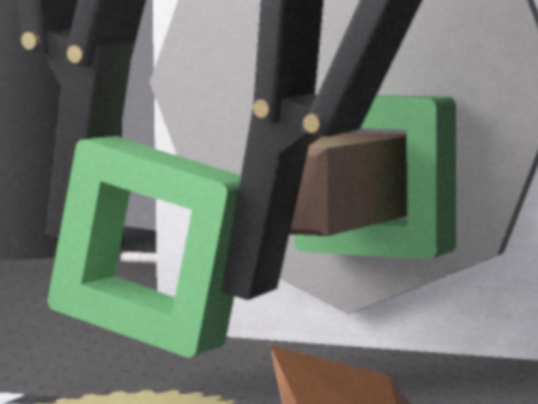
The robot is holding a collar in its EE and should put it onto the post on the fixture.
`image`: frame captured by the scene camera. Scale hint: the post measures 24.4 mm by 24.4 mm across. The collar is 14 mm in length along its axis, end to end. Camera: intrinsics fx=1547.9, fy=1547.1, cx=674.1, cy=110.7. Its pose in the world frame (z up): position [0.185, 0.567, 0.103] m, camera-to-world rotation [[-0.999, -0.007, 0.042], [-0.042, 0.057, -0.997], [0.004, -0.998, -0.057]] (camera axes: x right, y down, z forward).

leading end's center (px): (167, 240)
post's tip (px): (284, 191)
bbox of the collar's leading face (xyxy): [81, 134, 258, 348]
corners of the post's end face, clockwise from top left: (251, 153), (316, 155), (317, 230), (252, 226)
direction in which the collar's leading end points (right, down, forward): [0.30, -0.05, 0.95]
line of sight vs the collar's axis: 36.5°
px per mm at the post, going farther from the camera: 3.2
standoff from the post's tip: 9.2 mm
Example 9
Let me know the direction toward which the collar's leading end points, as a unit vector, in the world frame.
[-0.26, -0.97, 0.00]
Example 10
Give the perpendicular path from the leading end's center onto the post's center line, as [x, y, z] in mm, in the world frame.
[-29.9, 8.1, 13.9]
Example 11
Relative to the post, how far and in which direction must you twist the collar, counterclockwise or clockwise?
Twist it 13.5° counterclockwise.
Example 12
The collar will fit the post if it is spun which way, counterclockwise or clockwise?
counterclockwise
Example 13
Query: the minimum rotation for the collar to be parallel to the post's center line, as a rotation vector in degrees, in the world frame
[0, 0, 0]
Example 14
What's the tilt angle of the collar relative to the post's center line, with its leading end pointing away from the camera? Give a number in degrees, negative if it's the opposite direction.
0.0
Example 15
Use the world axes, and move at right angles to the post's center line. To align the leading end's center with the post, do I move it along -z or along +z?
+z
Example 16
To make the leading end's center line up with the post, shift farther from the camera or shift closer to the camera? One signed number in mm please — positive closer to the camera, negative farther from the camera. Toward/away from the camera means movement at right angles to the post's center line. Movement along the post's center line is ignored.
+33.2
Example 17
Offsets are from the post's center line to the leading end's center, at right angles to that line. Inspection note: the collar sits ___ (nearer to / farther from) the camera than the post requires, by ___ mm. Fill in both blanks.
Farther from, 33.2 mm
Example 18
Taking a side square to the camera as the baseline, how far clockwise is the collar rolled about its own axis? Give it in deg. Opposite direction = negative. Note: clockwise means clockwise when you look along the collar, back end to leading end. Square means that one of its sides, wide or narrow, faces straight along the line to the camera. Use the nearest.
+26.5
